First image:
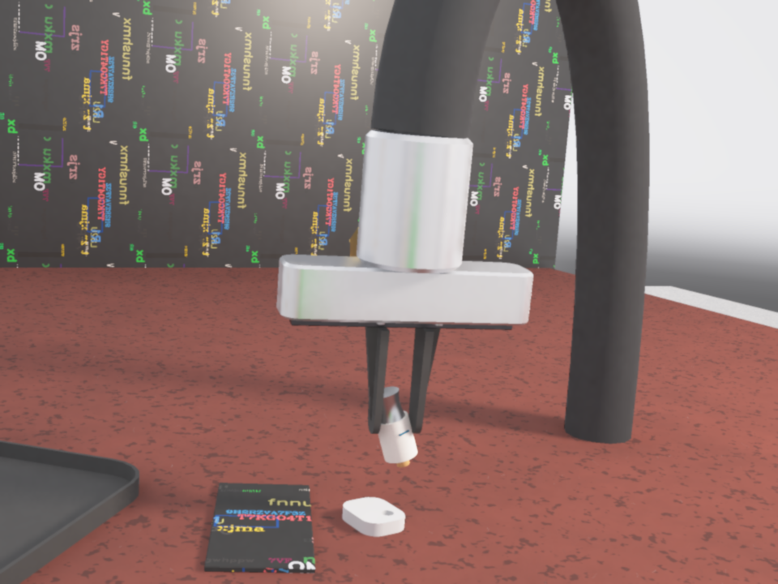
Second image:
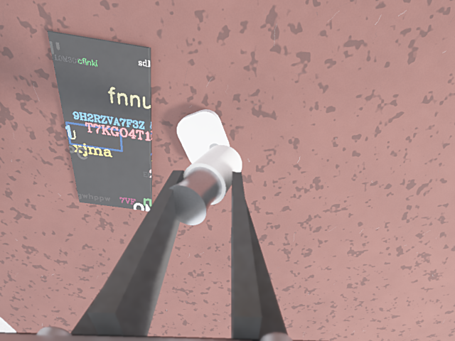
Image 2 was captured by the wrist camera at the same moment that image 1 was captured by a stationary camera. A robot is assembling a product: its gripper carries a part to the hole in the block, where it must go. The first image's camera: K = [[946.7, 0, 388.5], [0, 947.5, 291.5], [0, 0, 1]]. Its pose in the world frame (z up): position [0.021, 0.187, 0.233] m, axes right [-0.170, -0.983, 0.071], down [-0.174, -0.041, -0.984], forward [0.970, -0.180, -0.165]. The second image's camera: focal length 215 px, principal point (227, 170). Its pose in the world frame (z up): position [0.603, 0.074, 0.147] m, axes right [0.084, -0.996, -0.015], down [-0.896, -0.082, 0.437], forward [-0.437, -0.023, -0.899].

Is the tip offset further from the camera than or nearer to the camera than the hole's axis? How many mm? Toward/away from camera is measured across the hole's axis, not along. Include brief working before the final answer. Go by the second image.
The second image: tip at (227, 158), hole at (214, 148)
The first image: tip at (403, 464), hole at (387, 512)
Let g be the gap along the axis, d the offset away from the second image's camera, and s the offset to the right in the second image
s ≈ 8.4 mm
In the second image it looks 4.0 mm out along the axis: 0.35 g + 0.93 d - 0.08 s = 4.0
In the first image it looks 29.1 mm out along the axis: 0.92 g - 0.38 d + 0.06 s = 29.1
Solving: g = 28.7 mm, d = -5.8 mm
=> nearer, 5.8 mm

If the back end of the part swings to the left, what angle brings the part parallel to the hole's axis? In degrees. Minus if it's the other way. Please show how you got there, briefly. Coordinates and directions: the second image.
Tip at (227, 158)
30 mm back along its center line: (204, 183)
If it were straight, that would be at (226, 185)
The difference has a component of 21.6 px to the left
At about 2.32 px/mm, that's 21.6 / 2.32 = 9.3 mm
Its back end leans asin(9.3 / 30) = 18° that way, so its tip points to the right
=> -18

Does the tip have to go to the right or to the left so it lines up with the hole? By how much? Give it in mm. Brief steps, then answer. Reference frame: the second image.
Tip at (227, 158), hole at (214, 148)
Gap along the axis ≈ 28.6 mm
Pushed straight in, it lands at (227, 142)
Its miss has a component of 12.4 px to the right
Scale that way ≈ 1.48 px/mm
Offset = 12.4 / 1.48 = 8.4 mm
=> left, 8.4 mm
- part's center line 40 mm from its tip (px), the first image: (387, 403)
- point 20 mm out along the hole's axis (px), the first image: (389, 481)
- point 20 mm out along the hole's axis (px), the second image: (212, 160)
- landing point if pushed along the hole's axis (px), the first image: (399, 509)

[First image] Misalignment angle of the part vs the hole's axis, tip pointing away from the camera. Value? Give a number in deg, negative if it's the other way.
5
